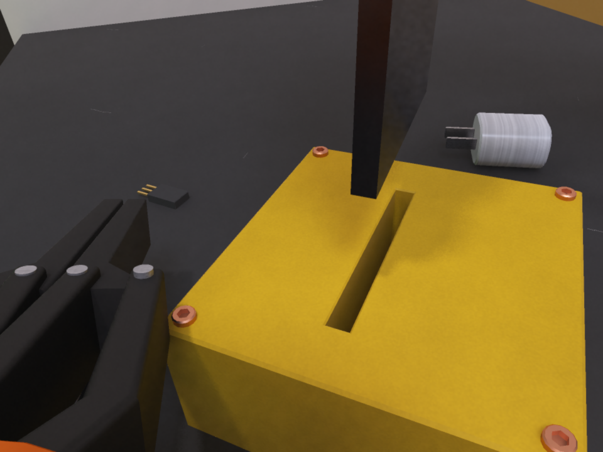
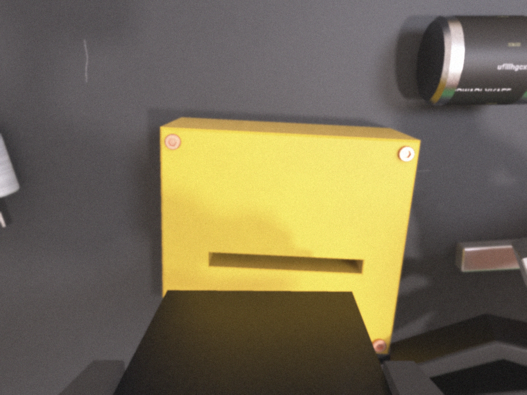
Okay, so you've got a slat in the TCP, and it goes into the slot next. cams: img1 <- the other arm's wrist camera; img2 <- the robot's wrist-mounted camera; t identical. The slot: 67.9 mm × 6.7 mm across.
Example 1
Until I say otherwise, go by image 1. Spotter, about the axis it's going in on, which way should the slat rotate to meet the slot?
Clockwise
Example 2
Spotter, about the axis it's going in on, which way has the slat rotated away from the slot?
Counterclockwise
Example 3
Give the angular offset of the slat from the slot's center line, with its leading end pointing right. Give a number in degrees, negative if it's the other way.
-1
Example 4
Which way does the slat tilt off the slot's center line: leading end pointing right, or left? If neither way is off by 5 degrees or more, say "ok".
ok
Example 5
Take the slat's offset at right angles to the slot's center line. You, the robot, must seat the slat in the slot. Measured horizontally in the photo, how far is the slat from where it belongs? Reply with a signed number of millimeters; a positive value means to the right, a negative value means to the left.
+2.9 mm
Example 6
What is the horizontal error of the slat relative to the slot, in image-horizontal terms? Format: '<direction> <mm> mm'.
right 2.9 mm
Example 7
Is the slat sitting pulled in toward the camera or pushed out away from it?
Pushed out away from the camera, 10.5 mm.
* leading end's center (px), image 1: (395, 134)
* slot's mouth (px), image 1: (376, 247)
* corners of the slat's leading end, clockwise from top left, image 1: (407, 90), (426, 92), (376, 199), (350, 195)
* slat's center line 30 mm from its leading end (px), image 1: (406, 21)
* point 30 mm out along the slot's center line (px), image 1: (382, 161)
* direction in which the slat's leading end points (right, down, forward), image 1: [0.02, 0.80, 0.60]
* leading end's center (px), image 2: (259, 297)
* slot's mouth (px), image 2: (285, 263)
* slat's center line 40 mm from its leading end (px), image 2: (255, 366)
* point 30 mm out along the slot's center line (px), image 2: (288, 296)
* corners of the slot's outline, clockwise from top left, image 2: (208, 252), (363, 260), (361, 274), (208, 266)
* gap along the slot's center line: 32.6 mm
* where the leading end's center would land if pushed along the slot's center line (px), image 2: (260, 261)
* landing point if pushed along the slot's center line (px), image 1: (387, 227)
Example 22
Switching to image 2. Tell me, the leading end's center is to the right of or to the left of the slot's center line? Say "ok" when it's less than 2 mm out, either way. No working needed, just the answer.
left
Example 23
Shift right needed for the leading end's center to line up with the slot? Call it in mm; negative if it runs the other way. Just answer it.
10.9
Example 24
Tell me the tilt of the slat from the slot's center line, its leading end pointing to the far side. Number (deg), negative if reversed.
1
